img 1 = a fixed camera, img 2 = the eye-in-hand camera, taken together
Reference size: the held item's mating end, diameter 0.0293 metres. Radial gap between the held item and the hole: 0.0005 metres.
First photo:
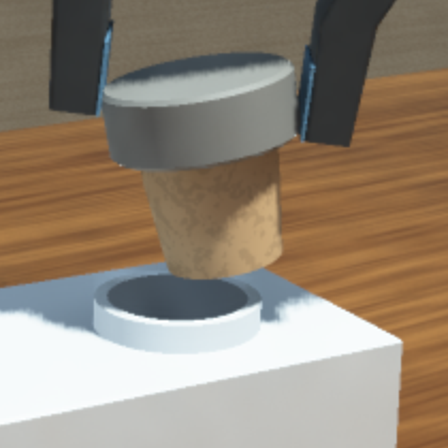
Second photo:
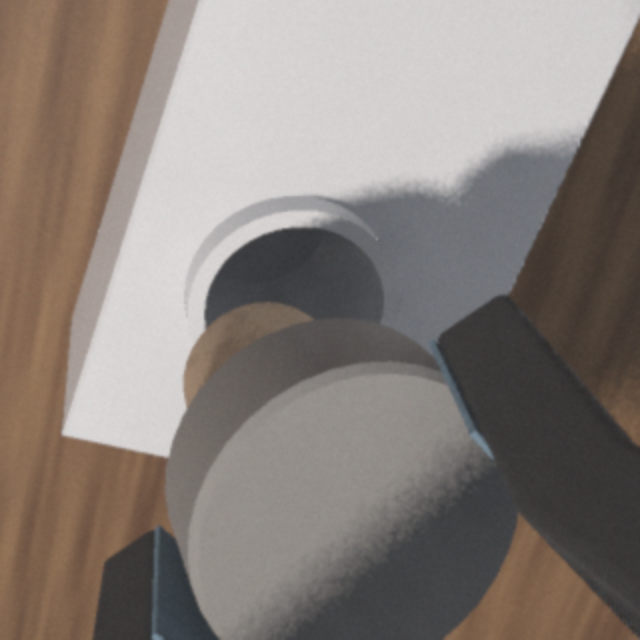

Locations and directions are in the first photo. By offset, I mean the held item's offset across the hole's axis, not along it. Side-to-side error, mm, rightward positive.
9.8 mm
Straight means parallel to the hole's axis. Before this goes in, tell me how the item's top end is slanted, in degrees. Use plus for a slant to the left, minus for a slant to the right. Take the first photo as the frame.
+11°
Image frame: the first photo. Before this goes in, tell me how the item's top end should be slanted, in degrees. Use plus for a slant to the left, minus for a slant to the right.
-11°
